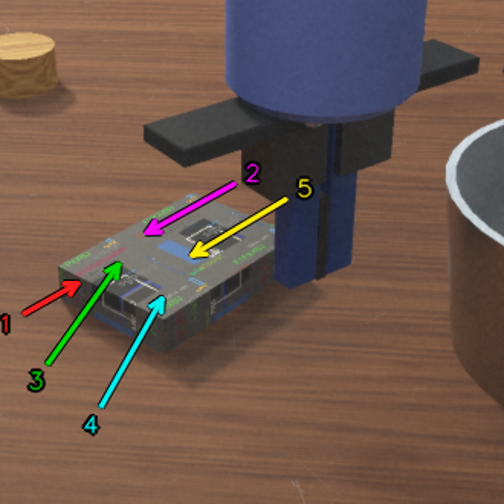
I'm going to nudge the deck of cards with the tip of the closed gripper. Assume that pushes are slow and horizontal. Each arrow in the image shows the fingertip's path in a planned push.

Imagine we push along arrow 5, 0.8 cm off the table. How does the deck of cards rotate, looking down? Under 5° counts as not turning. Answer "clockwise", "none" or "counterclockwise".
none
